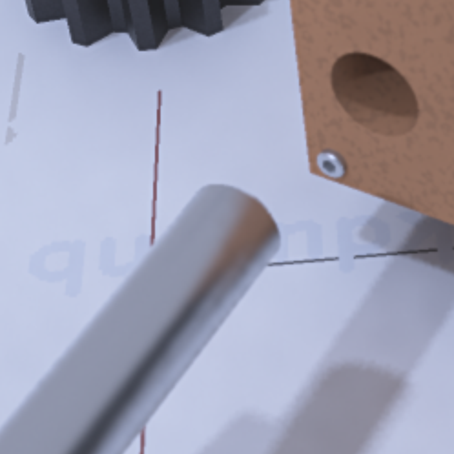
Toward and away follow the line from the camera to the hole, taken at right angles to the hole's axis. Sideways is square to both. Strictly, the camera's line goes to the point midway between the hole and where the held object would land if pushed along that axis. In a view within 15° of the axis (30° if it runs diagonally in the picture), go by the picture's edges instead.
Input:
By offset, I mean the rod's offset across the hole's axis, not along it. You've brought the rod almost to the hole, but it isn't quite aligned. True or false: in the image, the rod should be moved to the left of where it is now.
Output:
False
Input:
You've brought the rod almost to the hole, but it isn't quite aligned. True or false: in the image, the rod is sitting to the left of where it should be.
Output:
True
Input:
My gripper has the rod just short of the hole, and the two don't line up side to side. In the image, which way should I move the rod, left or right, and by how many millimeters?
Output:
Right, 2.2 mm
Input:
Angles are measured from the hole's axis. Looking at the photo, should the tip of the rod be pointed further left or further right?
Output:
It should be pointed further right.
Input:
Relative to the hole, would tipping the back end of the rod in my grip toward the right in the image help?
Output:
No
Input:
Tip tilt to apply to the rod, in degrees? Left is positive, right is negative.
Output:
-3°
